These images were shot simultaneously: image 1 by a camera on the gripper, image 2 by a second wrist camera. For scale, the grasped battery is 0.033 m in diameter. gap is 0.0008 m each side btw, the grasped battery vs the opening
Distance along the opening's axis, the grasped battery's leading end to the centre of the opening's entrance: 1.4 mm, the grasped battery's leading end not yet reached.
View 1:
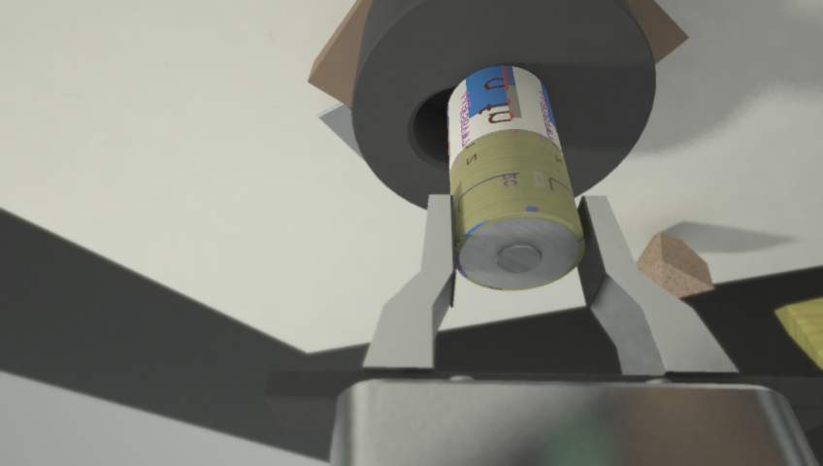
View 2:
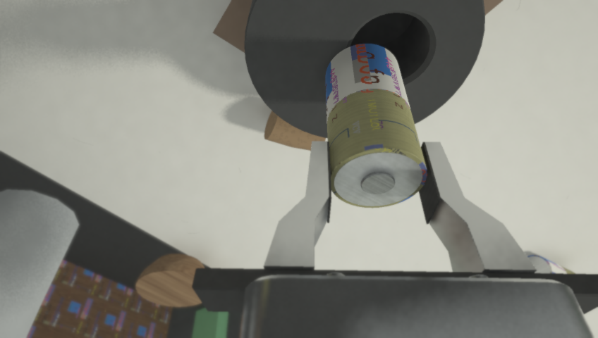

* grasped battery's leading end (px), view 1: (497, 109)
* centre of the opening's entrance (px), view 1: (461, 132)
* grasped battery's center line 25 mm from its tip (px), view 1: (504, 160)
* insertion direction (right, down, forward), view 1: [0.02, -0.77, 0.64]
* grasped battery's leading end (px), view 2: (361, 76)
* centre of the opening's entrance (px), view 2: (389, 53)
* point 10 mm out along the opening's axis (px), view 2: (393, 67)
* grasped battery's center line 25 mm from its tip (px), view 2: (367, 112)
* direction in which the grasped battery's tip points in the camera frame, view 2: [0.02, -0.76, 0.64]
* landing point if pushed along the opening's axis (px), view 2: (361, 74)
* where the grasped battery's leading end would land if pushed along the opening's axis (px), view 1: (496, 107)
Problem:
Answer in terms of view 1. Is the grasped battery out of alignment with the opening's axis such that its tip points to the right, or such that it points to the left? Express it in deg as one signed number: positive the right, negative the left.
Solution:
0
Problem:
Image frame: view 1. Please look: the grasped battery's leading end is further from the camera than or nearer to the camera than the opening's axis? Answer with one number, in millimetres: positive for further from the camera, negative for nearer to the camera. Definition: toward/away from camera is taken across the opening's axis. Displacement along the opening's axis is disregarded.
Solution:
-8.5
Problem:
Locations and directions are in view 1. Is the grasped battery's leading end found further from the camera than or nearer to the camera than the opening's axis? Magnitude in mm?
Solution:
nearer, 8.5 mm
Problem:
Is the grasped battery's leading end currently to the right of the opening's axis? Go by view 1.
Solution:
yes
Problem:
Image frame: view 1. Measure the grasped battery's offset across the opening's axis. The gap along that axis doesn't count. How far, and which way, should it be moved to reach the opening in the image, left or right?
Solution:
12.6 mm left
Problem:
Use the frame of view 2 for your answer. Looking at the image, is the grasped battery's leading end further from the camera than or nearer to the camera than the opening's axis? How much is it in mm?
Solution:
further, 6.7 mm
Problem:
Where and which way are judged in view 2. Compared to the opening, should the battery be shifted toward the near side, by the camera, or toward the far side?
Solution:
Toward the near side, 6.7 mm.
